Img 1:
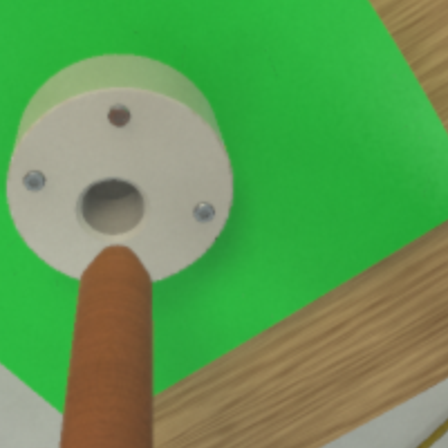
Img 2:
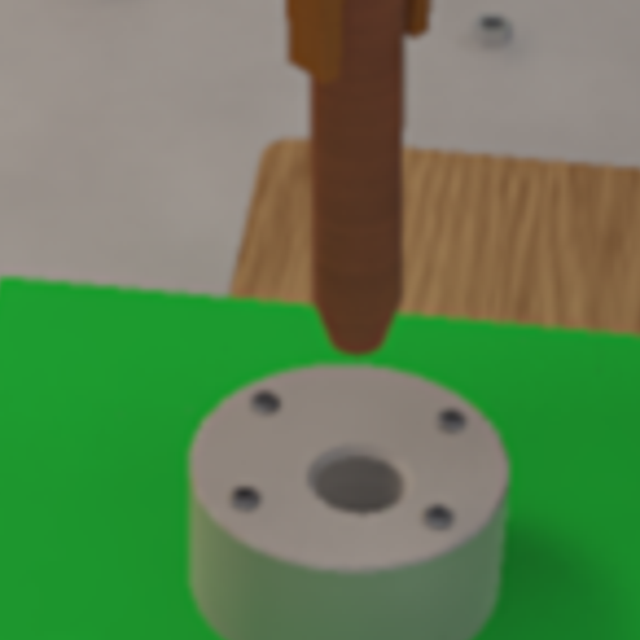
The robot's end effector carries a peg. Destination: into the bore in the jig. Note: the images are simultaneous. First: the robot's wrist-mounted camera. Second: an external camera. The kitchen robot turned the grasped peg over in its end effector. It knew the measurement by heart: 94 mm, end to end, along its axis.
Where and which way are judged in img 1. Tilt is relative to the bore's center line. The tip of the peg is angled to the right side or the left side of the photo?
It is angled to the right side.
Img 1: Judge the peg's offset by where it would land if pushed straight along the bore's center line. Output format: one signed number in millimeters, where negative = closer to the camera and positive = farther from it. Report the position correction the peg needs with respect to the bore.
3.4
